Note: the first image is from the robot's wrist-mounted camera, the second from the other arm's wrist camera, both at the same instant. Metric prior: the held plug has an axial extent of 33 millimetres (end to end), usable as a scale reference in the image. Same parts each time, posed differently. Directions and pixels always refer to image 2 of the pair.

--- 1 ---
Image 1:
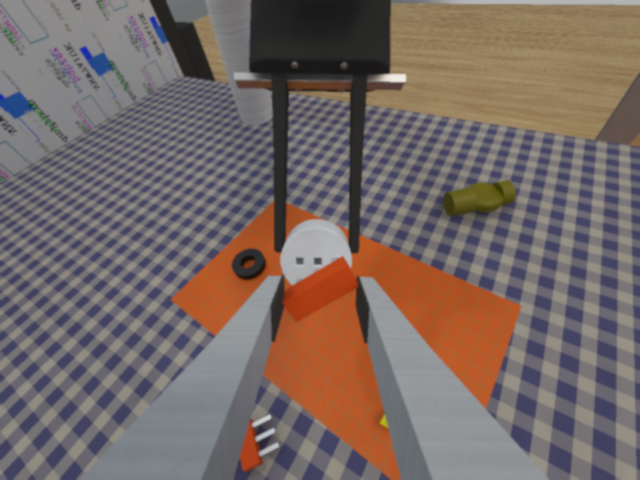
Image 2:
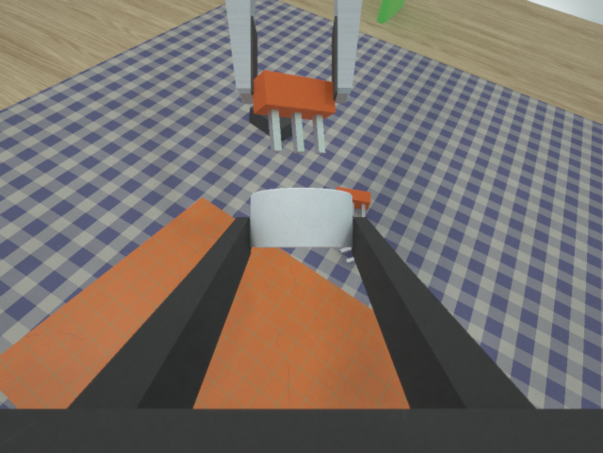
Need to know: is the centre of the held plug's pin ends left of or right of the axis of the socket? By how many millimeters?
0.1 mm left

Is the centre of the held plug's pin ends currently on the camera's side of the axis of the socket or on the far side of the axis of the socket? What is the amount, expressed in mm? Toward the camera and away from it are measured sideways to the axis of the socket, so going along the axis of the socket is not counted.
2.0 mm to the camera's side

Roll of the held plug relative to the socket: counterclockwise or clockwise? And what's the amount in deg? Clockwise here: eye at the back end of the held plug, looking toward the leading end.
31° counterclockwise

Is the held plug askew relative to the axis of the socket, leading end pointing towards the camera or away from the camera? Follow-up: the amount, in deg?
3° away
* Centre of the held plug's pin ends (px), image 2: [299, 152]
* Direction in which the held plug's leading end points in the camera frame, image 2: [0.08, 1.00, -0.01]

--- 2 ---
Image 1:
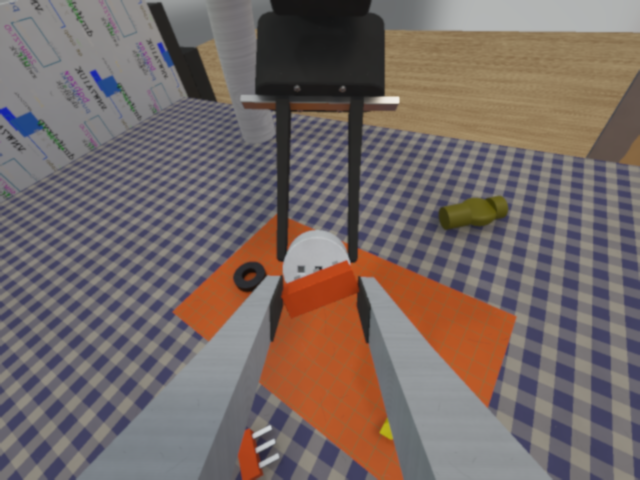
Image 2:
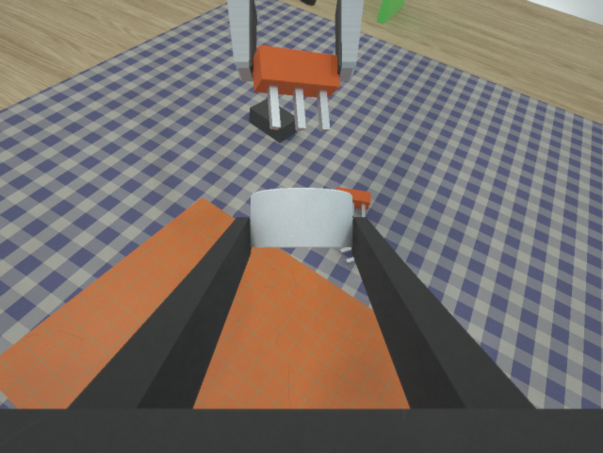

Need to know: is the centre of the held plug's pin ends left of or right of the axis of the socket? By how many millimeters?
0.7 mm right

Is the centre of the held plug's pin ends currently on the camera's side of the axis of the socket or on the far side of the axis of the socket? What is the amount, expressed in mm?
9.5 mm to the camera's side

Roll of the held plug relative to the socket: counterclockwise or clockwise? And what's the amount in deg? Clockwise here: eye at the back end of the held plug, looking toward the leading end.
22° counterclockwise

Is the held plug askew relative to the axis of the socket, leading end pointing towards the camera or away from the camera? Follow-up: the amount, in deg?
0°
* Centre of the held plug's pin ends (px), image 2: [300, 129]
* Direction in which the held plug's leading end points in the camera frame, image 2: [0.08, 0.99, -0.06]

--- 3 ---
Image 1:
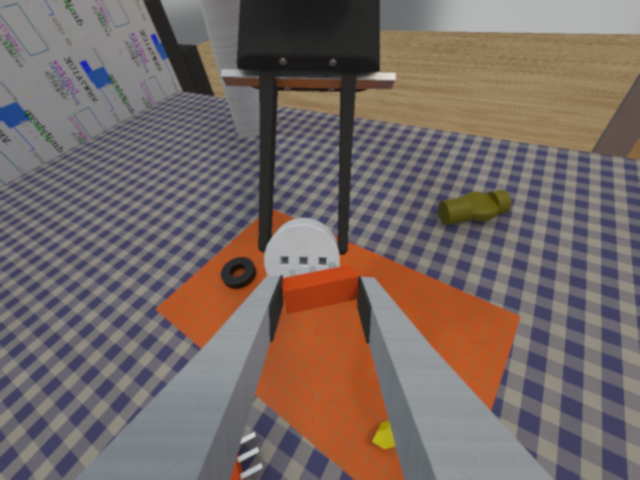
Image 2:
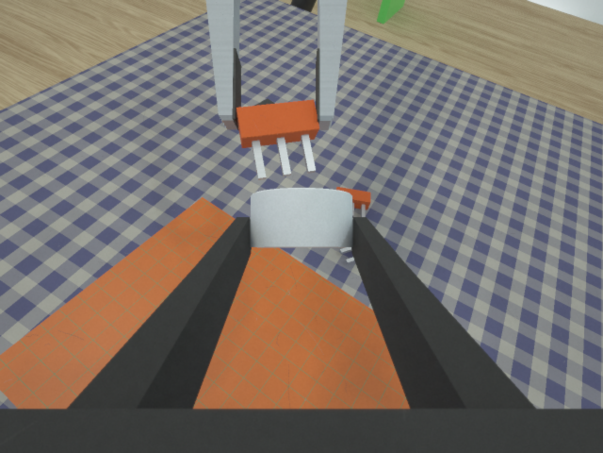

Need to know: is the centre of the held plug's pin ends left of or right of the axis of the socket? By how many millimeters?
5.8 mm left

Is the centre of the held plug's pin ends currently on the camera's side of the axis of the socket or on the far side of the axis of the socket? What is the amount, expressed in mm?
1.4 mm to the far side

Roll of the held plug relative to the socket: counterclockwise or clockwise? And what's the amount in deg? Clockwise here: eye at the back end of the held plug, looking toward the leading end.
9° counterclockwise

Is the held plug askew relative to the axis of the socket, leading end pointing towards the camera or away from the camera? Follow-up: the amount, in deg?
4° towards
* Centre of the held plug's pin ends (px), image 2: [287, 175]
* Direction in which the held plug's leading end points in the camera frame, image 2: [0.19, 0.97, -0.13]

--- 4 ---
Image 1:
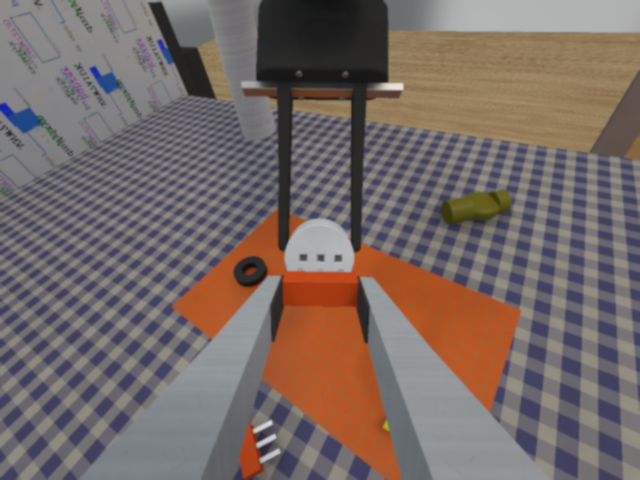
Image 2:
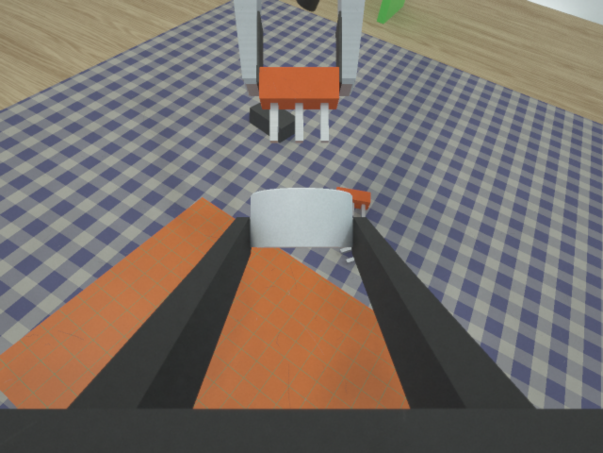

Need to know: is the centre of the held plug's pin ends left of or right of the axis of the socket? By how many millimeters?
0.0 mm

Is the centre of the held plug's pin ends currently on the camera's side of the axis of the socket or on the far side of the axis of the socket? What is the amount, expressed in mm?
0.0 mm

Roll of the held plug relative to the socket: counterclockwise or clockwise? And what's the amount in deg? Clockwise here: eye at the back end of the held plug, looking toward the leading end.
0°

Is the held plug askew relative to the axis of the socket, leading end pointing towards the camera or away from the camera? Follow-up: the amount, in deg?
0°
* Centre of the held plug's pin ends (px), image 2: [299, 141]
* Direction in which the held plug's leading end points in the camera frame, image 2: [0.00, 1.00, -0.06]

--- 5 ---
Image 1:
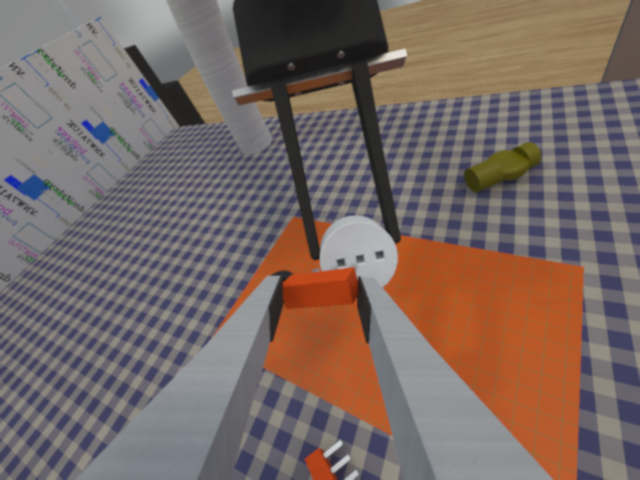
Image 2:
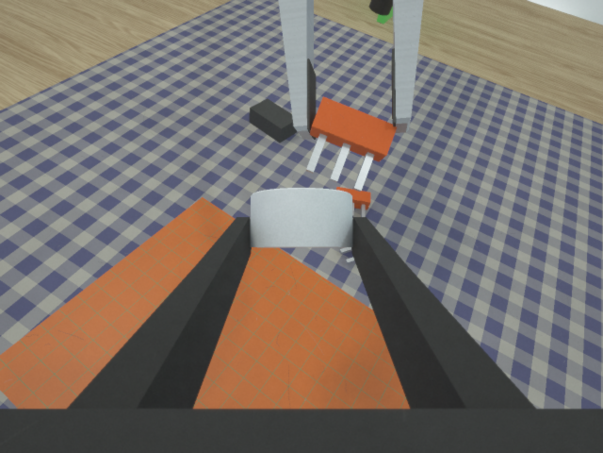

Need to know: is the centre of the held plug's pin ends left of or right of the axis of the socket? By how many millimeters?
16.1 mm right

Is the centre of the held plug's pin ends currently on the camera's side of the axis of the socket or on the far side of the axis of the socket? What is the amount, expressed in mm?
0.8 mm to the far side

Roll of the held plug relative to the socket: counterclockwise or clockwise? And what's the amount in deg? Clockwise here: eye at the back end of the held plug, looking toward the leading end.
3° counterclockwise

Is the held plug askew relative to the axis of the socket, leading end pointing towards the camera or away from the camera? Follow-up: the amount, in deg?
2° towards
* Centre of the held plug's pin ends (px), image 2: [333, 180]
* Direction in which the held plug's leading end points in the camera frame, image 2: [-0.35, 0.93, -0.07]
